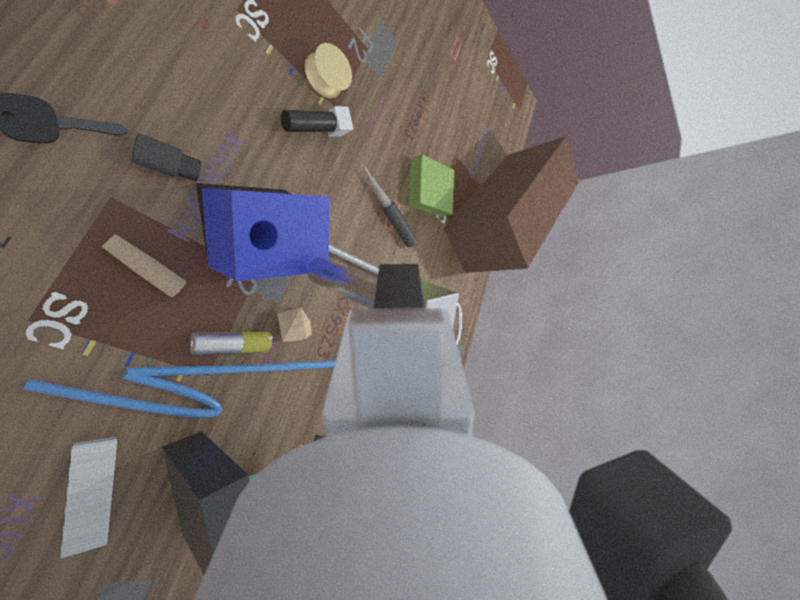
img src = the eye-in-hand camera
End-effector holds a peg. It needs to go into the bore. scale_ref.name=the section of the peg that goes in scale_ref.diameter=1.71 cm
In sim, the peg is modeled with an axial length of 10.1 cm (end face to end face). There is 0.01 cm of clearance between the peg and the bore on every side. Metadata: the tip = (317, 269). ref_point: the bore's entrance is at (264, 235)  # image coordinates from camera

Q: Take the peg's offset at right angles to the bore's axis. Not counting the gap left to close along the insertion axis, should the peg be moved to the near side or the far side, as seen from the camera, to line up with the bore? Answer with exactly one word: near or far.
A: near
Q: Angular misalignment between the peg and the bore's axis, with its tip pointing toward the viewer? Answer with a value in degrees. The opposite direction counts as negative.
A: 4
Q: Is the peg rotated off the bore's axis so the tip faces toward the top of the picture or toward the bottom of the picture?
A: up
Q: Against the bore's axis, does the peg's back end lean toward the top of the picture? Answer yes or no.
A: no
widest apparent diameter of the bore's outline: 29 px
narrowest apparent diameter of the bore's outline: 28 px
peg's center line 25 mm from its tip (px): (341, 279)
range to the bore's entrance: 23.0 cm
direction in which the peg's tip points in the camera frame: [-0.72, -0.29, 0.63]
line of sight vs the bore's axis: 24 degrees
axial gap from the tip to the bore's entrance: 8.1 mm
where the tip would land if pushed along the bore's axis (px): (310, 267)
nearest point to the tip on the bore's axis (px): (270, 237)
